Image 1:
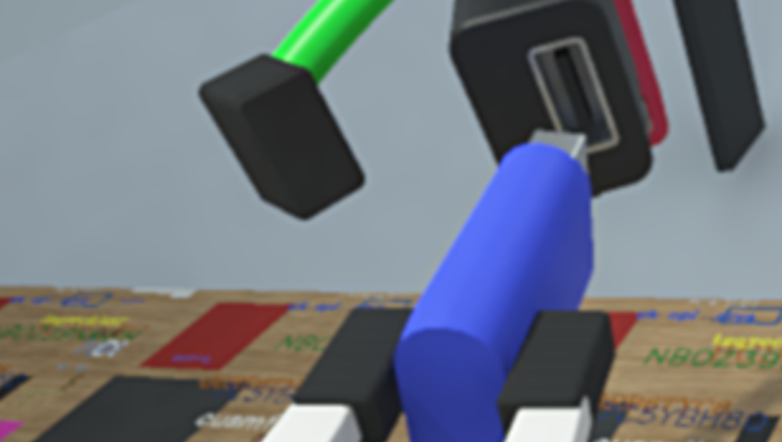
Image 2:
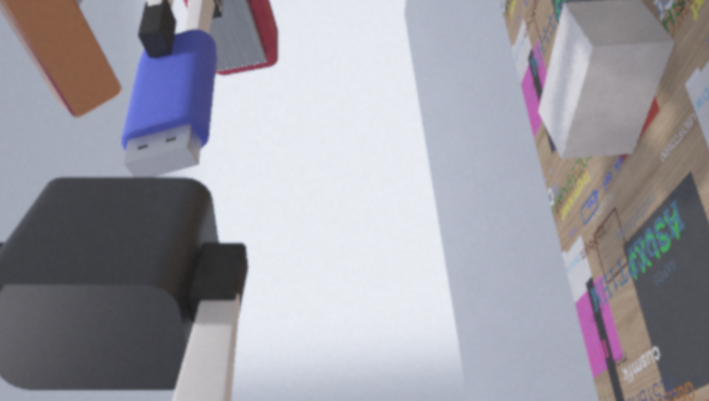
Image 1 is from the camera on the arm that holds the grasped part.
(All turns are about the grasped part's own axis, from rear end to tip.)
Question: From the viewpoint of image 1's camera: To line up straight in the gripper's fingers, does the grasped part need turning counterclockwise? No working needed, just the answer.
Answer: Yes
